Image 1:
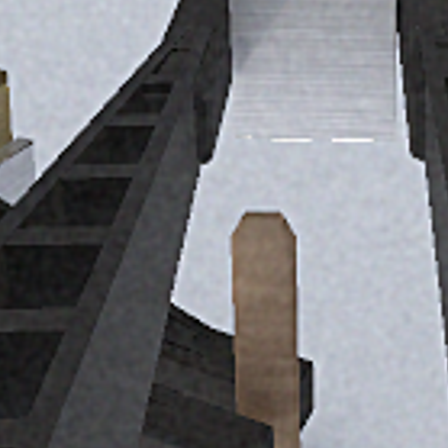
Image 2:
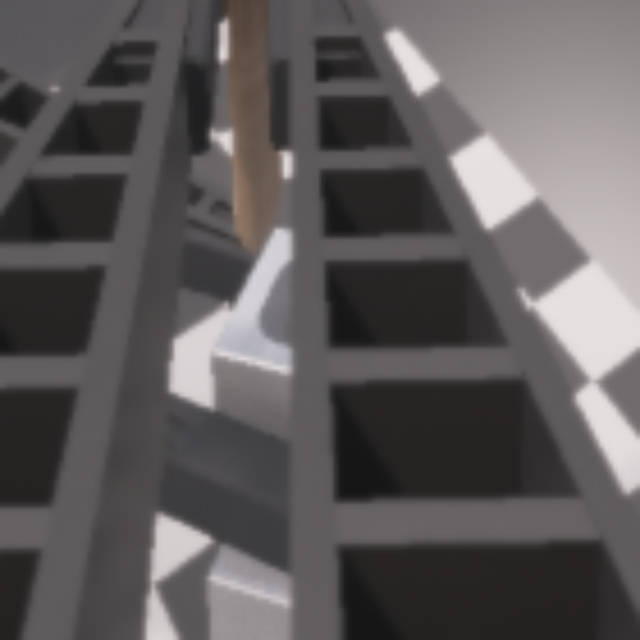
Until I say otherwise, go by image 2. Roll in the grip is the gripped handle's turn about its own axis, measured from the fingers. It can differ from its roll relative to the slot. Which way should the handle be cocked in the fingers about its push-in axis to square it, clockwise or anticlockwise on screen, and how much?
anticlockwise, 20°

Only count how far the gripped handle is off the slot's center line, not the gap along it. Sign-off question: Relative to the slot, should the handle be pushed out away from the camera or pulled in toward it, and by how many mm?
Out away from the camera, 8.0 mm

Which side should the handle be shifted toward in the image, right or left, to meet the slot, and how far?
Right, 5.3 mm

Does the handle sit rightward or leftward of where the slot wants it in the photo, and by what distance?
Leftward, 5.3 mm

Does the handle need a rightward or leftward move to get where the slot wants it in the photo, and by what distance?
Rightward, 5.3 mm
